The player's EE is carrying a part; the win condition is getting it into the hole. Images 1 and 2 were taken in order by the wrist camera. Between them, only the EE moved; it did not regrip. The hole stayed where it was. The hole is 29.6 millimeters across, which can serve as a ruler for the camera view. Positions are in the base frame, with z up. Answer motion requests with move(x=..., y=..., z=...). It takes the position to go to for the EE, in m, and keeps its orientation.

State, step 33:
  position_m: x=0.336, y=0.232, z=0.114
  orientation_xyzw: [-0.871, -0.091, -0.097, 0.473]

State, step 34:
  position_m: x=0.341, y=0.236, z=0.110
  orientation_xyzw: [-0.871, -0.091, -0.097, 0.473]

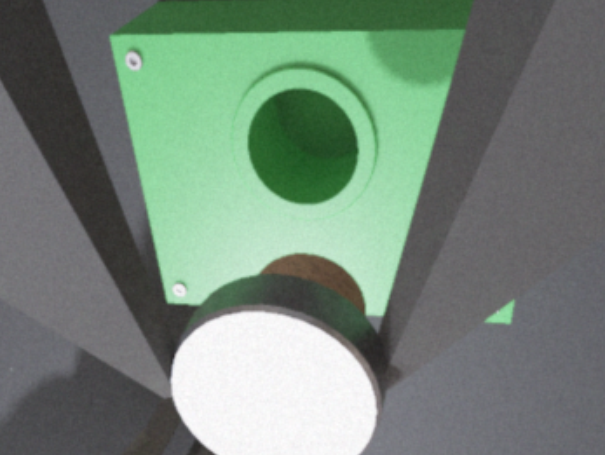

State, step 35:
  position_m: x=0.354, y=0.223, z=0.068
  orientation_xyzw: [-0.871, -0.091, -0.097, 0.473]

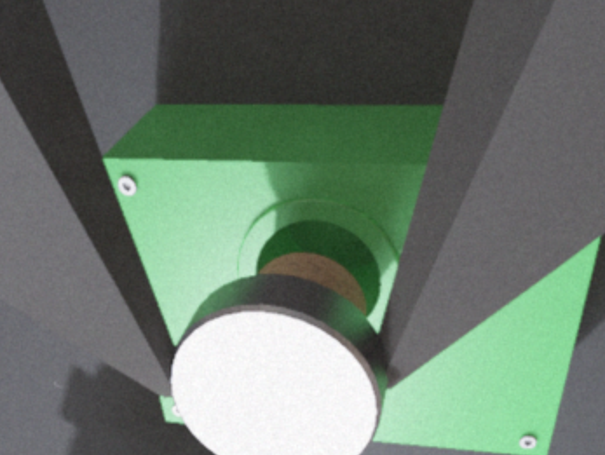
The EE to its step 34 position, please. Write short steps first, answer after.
Now at x=0.354, y=0.223, z=0.068
Move by x=-0.013, y=0.013, z=0.042
x: 0.354 - 0.013 = 0.341
y: 0.223 + 0.013 = 0.236
z: 0.068 + 0.042 = 0.110
So: move(x=0.341, y=0.236, z=0.110)

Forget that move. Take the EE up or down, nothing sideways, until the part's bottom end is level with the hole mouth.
move(x=0.354, y=0.223, z=0.057)

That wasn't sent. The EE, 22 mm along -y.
move(x=0.354, y=0.201, z=0.068)
